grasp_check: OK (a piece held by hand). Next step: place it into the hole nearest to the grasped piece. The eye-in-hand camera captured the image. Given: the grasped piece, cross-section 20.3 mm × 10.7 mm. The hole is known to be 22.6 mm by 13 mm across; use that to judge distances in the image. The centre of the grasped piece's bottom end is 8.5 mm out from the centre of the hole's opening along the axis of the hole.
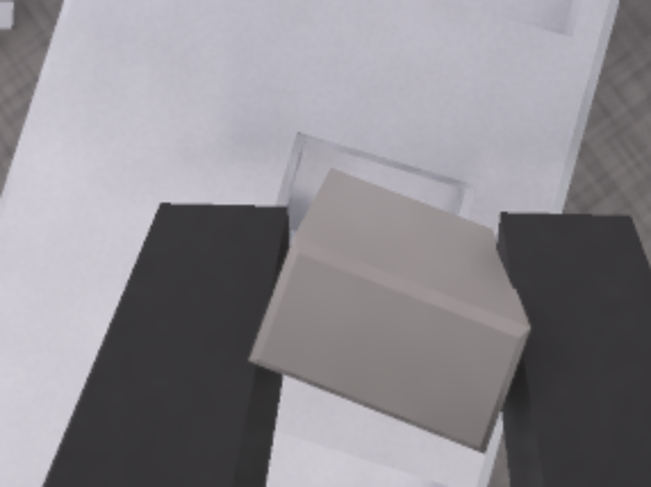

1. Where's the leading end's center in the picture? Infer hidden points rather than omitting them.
[395, 238]
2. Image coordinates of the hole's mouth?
[370, 214]
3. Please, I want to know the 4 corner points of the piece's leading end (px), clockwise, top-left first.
[335, 174], [482, 230], [456, 303], [309, 246]
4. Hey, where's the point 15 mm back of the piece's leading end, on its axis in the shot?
[392, 285]
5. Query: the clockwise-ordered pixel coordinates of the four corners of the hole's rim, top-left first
[302, 141], [466, 191], [439, 288], [274, 237]
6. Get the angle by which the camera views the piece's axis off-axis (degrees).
17
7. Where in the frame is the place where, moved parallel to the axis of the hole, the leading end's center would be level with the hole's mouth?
[395, 221]
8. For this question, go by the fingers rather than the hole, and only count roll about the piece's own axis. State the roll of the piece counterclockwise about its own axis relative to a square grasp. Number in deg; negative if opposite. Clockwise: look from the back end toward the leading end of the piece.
-19
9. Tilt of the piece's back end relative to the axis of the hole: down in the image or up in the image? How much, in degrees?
2° down
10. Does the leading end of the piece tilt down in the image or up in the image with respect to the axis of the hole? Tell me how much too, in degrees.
2° up
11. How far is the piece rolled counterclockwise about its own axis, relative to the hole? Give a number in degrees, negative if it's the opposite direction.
-4
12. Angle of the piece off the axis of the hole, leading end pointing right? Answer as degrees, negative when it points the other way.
1
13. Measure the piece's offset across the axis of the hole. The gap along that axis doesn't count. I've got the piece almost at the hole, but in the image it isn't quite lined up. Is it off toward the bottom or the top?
bottom
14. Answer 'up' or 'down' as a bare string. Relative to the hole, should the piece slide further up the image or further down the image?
up
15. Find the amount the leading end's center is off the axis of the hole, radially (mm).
3.5
